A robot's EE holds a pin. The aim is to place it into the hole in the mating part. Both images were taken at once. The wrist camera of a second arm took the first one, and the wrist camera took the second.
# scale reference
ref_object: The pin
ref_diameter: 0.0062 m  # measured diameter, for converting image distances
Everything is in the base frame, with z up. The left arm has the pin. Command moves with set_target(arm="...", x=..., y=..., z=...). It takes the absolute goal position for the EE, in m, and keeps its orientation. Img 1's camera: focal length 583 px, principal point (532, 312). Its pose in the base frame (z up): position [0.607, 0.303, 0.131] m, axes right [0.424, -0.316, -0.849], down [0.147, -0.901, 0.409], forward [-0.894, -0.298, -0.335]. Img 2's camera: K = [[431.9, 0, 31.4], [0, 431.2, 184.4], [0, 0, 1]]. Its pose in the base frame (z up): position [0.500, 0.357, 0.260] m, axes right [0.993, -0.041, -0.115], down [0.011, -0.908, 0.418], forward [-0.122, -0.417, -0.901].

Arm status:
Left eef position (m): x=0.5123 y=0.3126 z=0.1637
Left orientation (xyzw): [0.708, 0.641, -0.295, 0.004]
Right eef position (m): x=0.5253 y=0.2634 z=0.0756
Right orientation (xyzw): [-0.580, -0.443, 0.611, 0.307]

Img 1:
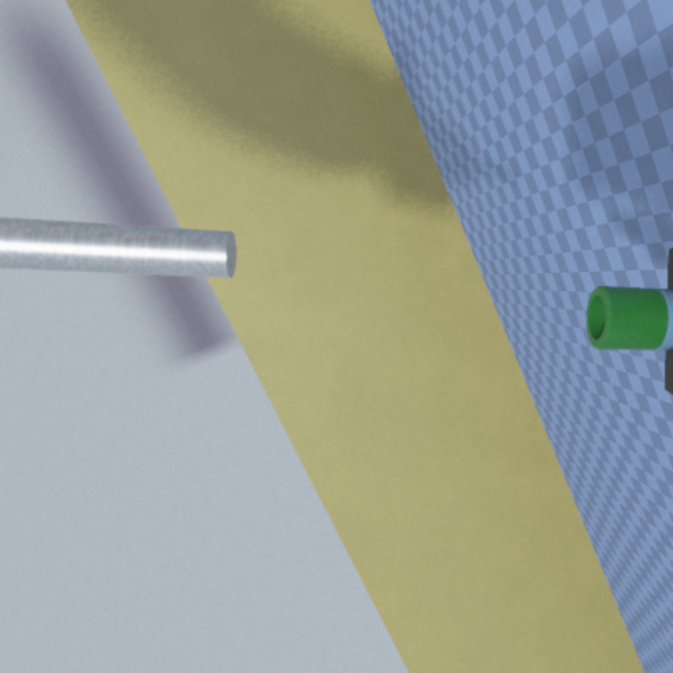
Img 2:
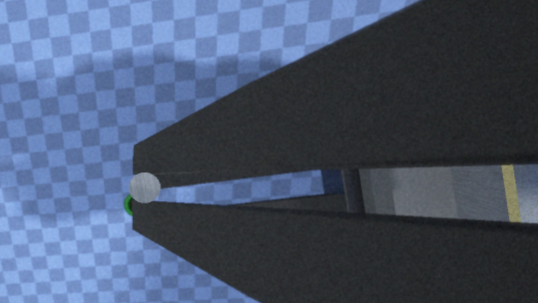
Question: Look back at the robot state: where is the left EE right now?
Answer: x=0.5123 y=0.3126 z=0.1637
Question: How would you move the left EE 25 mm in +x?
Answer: set_target(arm="left", x=0.5373, y=0.3126, z=0.1637)
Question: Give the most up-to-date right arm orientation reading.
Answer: [-0.580, -0.443, 0.611, 0.307]
